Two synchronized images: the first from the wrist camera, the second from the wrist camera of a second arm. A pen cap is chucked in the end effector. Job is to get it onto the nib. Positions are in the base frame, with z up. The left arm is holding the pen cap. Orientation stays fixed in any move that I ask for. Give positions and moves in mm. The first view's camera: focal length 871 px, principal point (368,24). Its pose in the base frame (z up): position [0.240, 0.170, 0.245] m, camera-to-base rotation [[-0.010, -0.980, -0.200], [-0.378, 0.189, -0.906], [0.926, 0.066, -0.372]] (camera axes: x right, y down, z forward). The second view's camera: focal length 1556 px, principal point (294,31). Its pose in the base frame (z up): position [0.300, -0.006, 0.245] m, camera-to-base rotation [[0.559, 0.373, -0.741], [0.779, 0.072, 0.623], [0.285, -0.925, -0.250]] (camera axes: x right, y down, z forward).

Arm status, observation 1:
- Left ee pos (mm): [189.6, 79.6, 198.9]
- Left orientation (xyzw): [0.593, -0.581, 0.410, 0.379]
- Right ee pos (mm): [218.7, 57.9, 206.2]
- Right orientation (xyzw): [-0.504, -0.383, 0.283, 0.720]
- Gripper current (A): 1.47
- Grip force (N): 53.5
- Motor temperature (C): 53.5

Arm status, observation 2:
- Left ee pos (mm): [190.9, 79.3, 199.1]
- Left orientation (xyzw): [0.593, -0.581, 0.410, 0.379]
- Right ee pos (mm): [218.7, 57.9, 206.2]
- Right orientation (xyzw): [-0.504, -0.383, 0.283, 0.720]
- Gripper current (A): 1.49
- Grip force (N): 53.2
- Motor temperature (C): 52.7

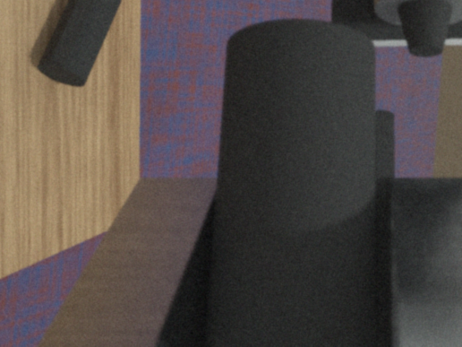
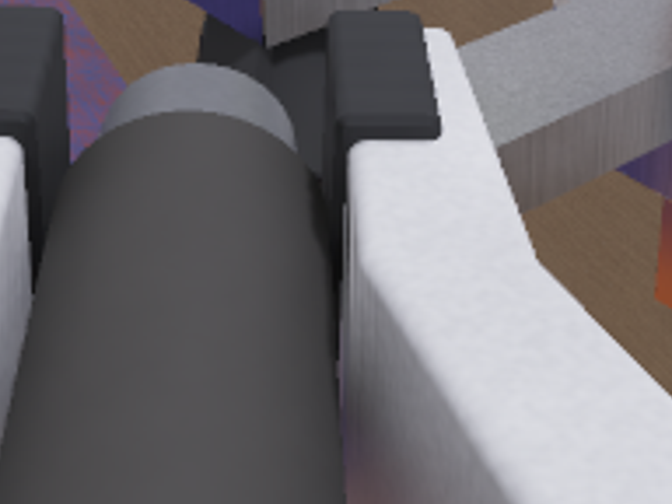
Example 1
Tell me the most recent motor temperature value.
52.7 C
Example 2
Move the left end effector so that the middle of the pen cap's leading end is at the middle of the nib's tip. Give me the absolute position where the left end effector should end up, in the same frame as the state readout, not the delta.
[188.9, 68.0, 212.2]
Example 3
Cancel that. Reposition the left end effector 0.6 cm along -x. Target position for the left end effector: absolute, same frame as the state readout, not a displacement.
[184.9, 79.3, 199.1]
